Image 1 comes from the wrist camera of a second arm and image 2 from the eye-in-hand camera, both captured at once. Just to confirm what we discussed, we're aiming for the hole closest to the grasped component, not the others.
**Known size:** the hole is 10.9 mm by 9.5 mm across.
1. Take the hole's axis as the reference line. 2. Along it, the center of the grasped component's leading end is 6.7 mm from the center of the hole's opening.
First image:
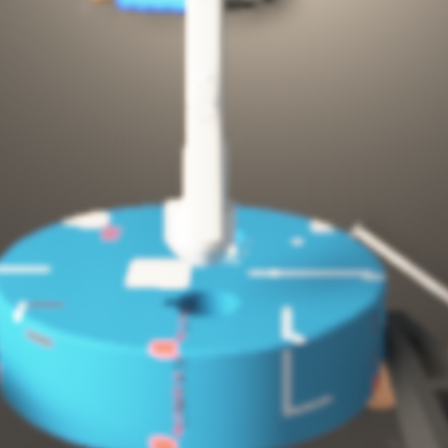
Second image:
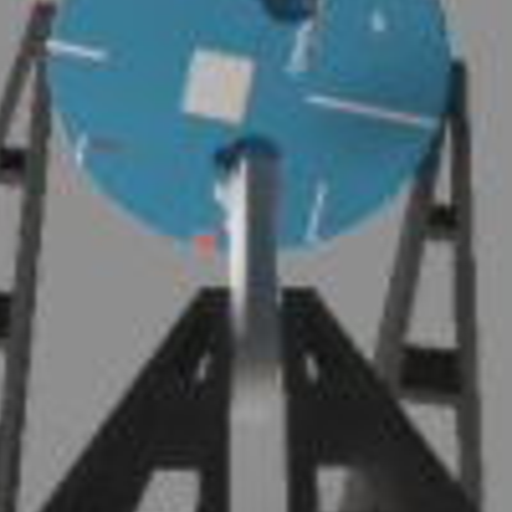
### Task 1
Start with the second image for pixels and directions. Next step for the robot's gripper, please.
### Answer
It's lined up and straight, so slide it straight in.
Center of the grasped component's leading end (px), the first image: [206, 260]
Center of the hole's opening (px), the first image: [206, 303]
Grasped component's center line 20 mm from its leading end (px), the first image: [206, 123]
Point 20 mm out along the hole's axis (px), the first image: [206, 170]
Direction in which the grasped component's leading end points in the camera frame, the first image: [0.01, 0.94, 0.34]
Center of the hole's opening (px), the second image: [252, 163]
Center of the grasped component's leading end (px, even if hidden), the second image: [252, 179]
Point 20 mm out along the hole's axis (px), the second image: [252, 215]
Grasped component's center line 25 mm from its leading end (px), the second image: [253, 250]
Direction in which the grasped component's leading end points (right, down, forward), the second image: [0.00, -0.37, 0.93]
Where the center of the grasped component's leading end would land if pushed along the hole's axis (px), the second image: [252, 163]
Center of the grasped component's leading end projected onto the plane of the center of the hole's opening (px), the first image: [206, 303]

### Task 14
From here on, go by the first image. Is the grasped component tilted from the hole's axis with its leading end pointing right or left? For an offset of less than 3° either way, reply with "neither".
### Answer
neither
